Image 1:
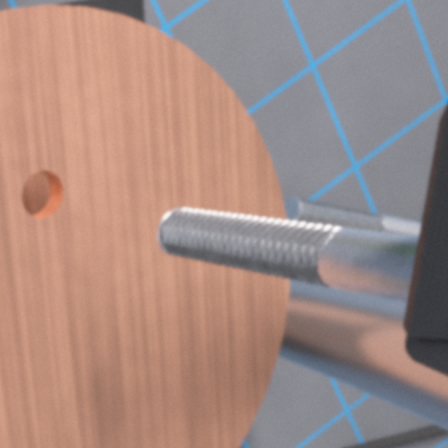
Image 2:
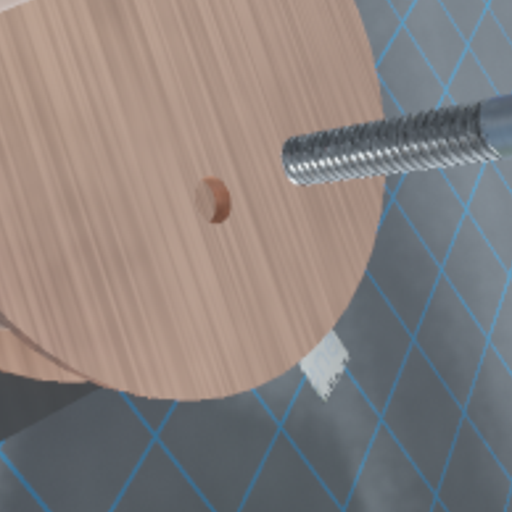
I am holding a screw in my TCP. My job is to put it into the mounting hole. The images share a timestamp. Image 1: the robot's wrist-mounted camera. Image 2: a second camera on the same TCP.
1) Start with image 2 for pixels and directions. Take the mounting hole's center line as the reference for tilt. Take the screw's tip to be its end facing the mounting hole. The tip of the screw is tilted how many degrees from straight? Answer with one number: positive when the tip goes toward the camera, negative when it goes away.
+2°
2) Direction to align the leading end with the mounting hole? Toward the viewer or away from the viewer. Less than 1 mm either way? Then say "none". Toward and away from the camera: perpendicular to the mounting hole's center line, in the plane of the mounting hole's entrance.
Away
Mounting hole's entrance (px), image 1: (42, 194)
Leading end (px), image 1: (176, 231)
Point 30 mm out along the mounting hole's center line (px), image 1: (157, 210)
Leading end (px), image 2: (296, 161)
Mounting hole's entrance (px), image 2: (213, 199)
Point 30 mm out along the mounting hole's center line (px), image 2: (354, 178)
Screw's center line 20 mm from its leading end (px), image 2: (422, 140)
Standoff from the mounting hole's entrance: 26.1 mm
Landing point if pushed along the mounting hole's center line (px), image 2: (179, 182)
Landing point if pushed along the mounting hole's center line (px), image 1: (75, 214)
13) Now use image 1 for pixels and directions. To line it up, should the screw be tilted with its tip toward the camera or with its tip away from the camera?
Tilt it 2° with its tip toward the camera.
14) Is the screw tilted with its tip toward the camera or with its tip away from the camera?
It's tilted 2° with its tip away from the camera.
